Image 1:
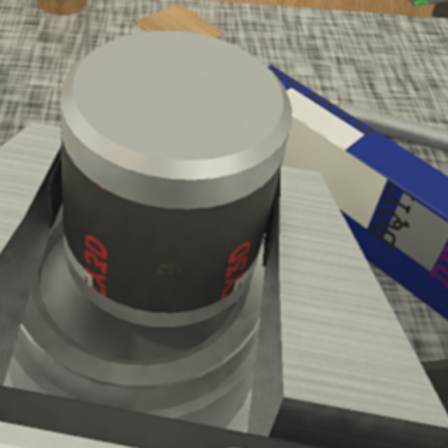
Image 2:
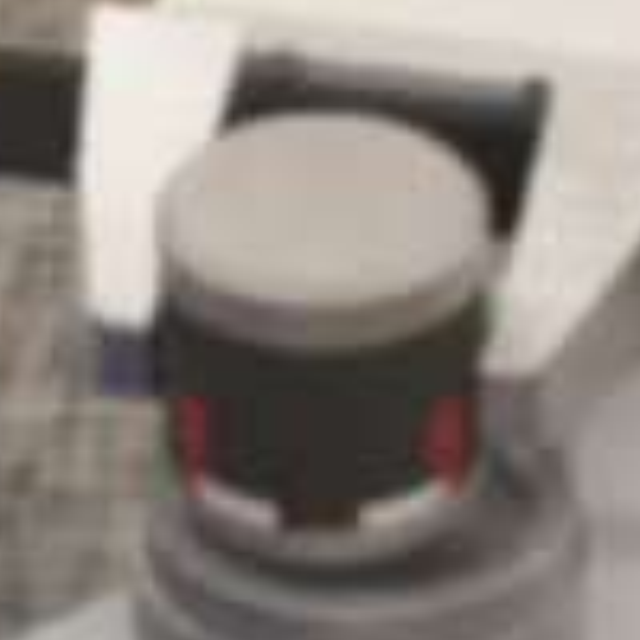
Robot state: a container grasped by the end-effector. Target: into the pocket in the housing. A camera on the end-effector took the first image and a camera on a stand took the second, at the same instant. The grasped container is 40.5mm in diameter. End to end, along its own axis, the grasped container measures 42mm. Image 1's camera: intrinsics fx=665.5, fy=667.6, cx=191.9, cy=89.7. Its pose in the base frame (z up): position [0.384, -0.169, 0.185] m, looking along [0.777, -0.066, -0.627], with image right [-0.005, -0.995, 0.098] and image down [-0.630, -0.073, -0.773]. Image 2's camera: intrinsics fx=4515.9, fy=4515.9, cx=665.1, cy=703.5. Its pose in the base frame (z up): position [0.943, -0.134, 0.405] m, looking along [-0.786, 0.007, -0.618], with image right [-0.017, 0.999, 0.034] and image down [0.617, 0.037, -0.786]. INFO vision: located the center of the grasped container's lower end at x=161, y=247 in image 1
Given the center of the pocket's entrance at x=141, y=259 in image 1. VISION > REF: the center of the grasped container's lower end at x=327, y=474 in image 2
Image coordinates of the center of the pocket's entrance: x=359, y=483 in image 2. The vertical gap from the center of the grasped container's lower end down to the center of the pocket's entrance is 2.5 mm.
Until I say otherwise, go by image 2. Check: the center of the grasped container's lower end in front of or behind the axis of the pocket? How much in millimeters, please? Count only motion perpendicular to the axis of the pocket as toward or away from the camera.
1.3 mm in front

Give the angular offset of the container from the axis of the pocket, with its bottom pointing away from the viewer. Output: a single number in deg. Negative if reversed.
2
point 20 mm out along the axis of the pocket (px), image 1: x=146, y=195
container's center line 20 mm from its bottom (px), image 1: x=168, y=179
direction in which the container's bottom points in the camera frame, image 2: [-0.03, 0.77, 0.64]
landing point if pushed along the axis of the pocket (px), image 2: x=327, y=490
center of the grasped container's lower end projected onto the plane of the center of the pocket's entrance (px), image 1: x=160, y=254
